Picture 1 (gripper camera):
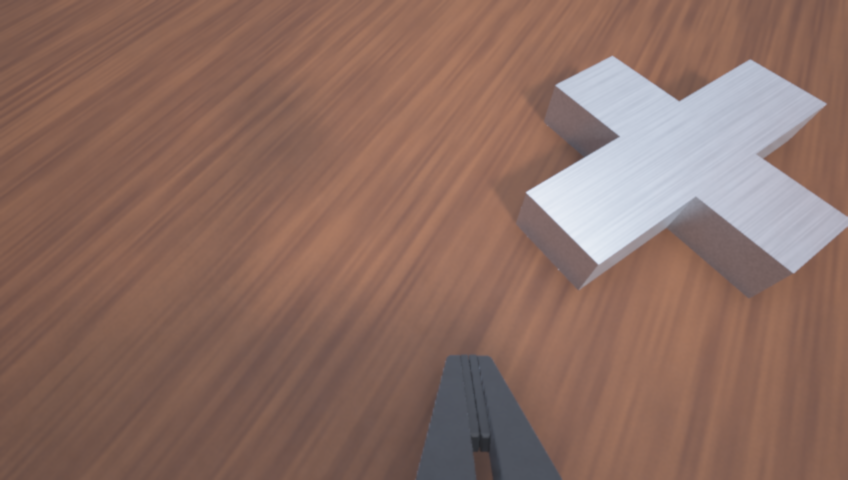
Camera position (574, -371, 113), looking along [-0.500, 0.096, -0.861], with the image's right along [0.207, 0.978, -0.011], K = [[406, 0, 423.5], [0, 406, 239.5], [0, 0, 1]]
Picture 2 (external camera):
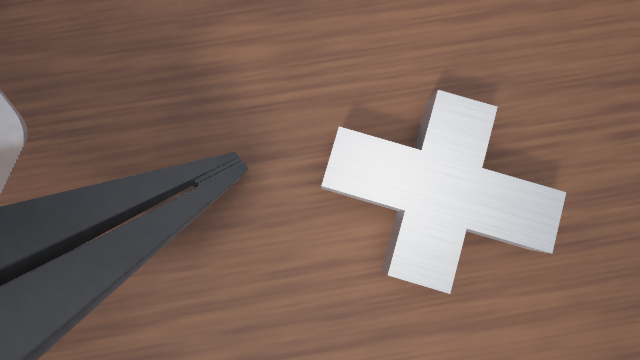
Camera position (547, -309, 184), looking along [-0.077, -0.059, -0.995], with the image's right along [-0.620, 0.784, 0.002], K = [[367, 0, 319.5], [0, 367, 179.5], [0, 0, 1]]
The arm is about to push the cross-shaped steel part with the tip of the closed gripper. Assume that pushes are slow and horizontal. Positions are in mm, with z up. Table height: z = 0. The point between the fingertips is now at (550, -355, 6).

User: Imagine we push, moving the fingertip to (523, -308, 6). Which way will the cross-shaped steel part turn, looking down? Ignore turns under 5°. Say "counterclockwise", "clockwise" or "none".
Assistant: none

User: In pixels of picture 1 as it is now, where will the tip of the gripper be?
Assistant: (594, 241)

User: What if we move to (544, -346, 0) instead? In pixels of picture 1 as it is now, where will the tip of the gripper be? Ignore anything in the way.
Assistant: (490, 337)

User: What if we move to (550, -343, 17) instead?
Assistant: (521, 339)
